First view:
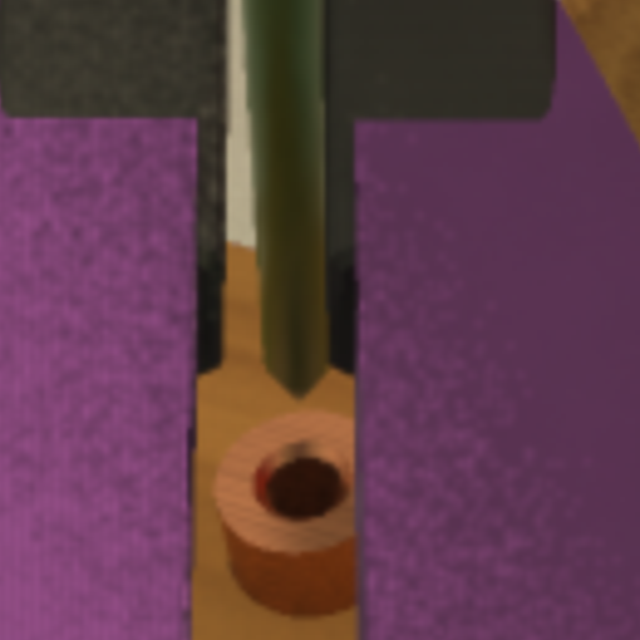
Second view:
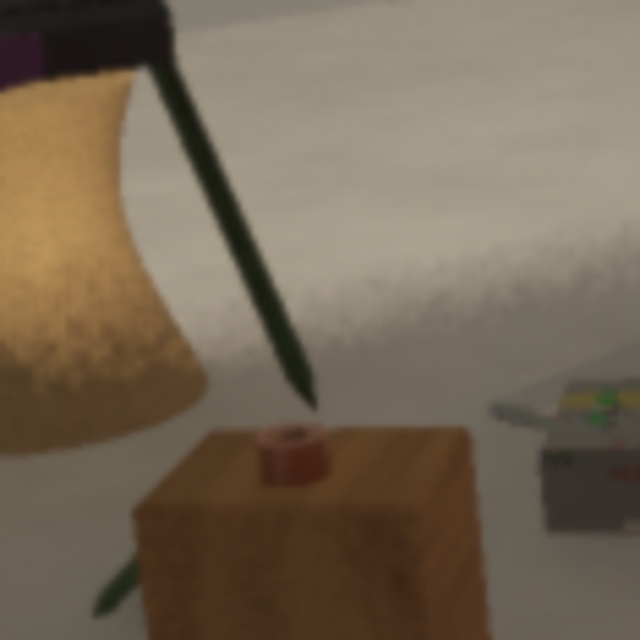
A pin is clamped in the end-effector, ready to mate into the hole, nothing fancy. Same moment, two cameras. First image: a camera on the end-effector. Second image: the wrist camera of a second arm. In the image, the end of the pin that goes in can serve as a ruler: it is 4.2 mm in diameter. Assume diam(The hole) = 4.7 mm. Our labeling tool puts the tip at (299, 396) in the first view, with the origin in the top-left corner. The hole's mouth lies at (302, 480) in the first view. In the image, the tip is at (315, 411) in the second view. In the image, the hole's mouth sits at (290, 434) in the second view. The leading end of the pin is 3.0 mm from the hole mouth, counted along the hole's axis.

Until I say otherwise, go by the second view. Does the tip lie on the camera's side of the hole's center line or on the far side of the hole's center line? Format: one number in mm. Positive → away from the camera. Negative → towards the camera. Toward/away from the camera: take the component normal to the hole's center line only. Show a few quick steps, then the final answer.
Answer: The second view: tip at (315, 411), hole at (290, 434)
The first view: tip at (299, 396), hole at (302, 480)
Let g be the gap along the axis, d the offset away from the second view's camera, and s the offset to the right in the second view
s ≈ 3.9 mm
In the second view it looks 2.9 mm out along the axis: 0.95 g + 0.31 d = 2.9
In the first view it looks 0.8 mm across the axis (right is positive): -0.96 d + 0.27 s = 0.8
Solving: g = 3.0 mm, d = 0.3 mm
Answer: 0.3
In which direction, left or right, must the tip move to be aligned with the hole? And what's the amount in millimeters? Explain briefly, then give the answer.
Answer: Tip at (315, 411), hole at (290, 434)
Gap along the axis ≈ 3.0 mm
Pushed straight in, it lands at (317, 431)
Its miss has a component of 27.1 px right
Scale that way ≈ 6.88 px/mm
Offset = 27.1 / 6.88 = 3.9 mm
Answer: Left, 3.9 mm
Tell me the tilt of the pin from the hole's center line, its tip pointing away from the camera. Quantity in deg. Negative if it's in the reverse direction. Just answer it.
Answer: 8
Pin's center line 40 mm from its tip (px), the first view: (286, 81)
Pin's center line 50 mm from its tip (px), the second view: (181, 110)
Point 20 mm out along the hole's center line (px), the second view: (276, 301)
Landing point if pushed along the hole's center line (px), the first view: (306, 428)
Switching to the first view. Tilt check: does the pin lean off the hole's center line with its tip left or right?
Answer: Left
